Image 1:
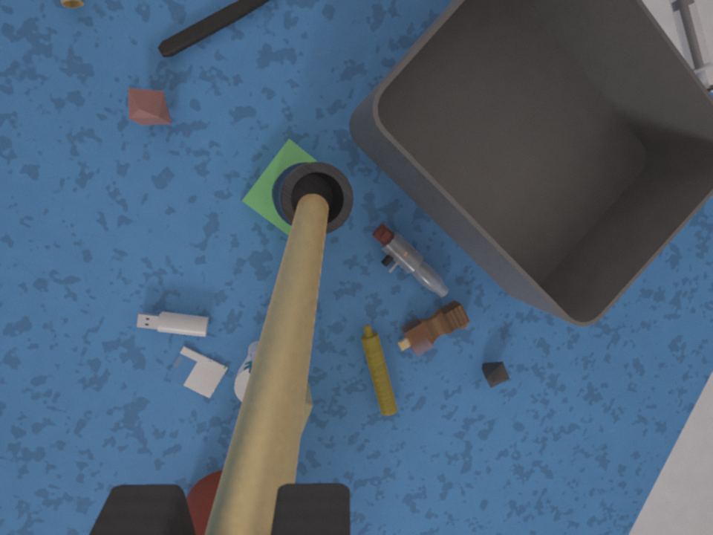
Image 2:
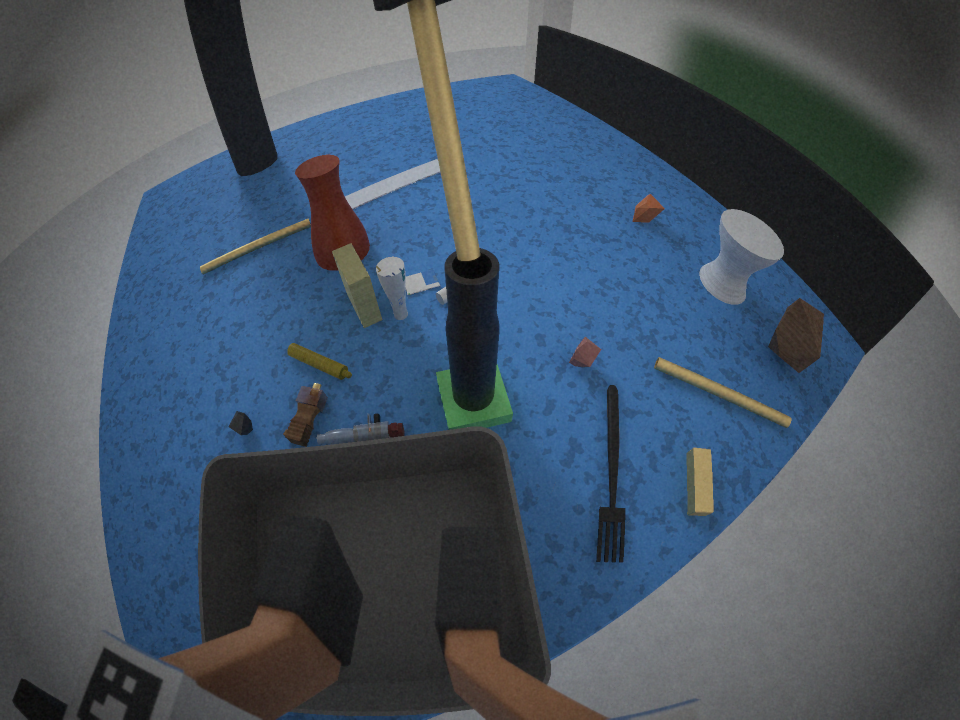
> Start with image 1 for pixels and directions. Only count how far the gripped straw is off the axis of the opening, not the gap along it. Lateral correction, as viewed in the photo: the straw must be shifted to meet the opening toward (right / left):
Right
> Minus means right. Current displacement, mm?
1.9 mm
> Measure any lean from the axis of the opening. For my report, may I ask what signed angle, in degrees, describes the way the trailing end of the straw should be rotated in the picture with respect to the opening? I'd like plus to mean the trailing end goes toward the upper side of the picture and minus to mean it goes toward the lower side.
+19.3°
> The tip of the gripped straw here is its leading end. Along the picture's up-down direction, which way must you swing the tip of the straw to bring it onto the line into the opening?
Downward
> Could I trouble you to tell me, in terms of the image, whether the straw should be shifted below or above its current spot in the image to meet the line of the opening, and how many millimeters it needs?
Above, 3.2 mm
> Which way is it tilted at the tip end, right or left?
right
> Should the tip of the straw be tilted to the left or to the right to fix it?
The tip should be tilted to the left.
